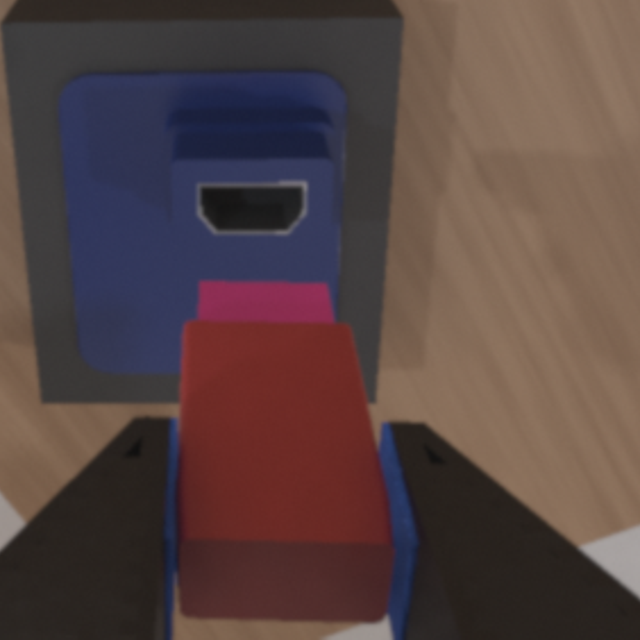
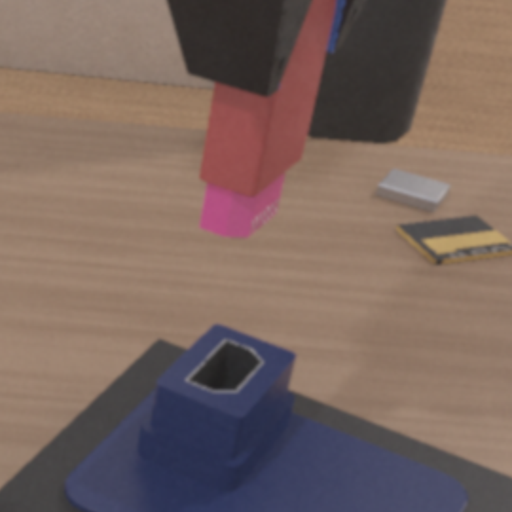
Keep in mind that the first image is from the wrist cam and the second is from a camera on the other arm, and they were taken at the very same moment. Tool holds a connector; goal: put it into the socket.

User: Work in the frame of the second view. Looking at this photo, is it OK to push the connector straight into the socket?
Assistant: Not yet. Shift the connector 3.4 mm right and 1.2 mm to the near side. Then slide it straight in.
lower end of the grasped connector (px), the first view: (261, 308)
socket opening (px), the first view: (251, 208)
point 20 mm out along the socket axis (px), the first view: (256, 267)
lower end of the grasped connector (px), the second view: (241, 218)
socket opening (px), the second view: (227, 368)
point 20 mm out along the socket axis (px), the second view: (243, 292)
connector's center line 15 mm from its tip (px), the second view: (254, 151)
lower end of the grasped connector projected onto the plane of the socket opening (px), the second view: (213, 362)
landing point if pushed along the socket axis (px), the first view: (251, 192)
